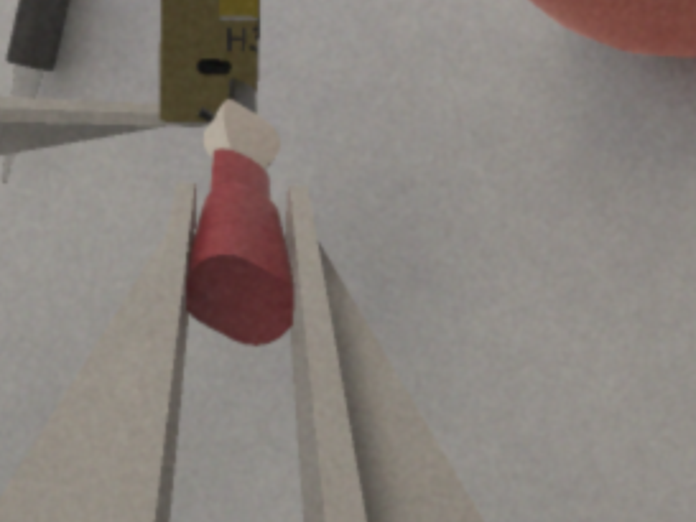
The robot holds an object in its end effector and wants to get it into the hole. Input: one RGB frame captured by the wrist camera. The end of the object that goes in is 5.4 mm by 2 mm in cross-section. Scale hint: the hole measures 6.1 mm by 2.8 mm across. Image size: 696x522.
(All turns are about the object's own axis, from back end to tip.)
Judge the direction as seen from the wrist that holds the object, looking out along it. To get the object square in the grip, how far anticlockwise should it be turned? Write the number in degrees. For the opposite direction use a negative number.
31
